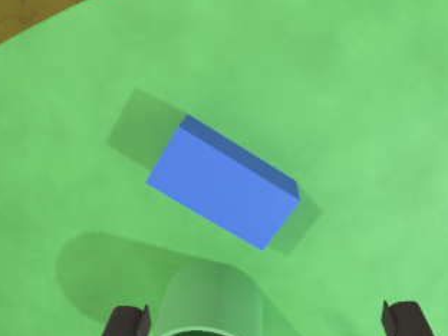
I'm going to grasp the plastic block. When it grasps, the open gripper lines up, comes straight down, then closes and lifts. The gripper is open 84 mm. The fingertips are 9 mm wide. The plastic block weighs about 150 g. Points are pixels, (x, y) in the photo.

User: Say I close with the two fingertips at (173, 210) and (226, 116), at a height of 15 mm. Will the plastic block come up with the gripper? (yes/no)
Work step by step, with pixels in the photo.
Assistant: Way in: clear.
The fingers overlap it by 23 mm from their tips.
Width at the pads: 47 mm
Once gripped, the pads press on it head-on.
Weight: about 150 g
Center of mass: (224, 181), 22 mm horizontally from the middle of where it's gripped
The pads can hold that.
Answer: yes
